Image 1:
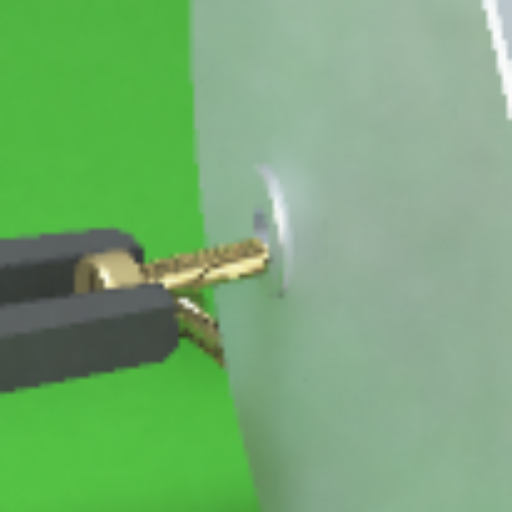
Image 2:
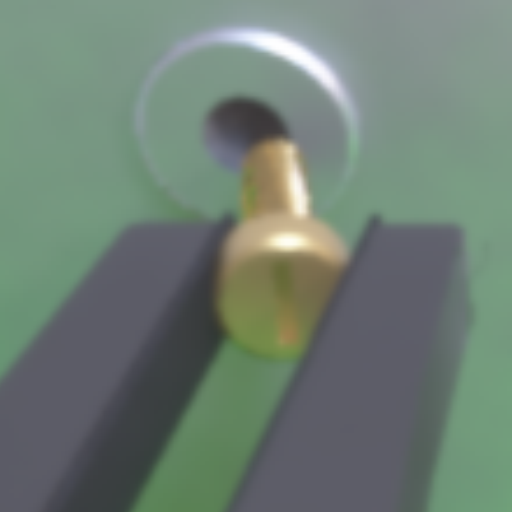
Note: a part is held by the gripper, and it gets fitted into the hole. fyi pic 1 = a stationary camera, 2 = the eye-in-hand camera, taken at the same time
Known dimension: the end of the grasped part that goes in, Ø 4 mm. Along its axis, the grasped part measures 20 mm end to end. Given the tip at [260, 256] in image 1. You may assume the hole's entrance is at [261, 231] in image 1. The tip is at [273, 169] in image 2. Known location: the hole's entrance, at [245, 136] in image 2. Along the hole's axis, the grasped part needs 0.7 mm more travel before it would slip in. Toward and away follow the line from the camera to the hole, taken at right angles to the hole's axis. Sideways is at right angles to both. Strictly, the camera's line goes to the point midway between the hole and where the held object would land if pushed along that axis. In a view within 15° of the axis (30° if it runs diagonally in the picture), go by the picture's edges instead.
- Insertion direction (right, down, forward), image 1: [0.94, -0.10, 0.33]
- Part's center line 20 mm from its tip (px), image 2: [284, 299]
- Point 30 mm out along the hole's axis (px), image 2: [90, 382]
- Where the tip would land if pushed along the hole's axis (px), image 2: [276, 164]
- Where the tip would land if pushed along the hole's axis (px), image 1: [266, 255]
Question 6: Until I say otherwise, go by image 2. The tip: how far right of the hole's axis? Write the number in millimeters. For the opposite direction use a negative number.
2.5
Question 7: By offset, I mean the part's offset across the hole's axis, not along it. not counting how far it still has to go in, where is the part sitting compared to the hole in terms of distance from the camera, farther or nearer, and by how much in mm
farther, 0.7 mm
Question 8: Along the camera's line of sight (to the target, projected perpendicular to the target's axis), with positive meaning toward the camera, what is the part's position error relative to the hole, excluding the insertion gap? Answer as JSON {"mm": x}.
{"mm": -0.7}
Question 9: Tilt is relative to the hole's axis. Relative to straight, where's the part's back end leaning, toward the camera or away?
It's leaning toward the camera.
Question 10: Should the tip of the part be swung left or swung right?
It should be swung right.
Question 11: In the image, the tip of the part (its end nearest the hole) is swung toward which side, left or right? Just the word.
left
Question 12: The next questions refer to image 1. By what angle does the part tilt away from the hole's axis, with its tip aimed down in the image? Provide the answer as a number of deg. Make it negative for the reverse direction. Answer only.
-4
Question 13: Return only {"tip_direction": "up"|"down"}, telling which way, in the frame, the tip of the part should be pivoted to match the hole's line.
{"tip_direction": "down"}
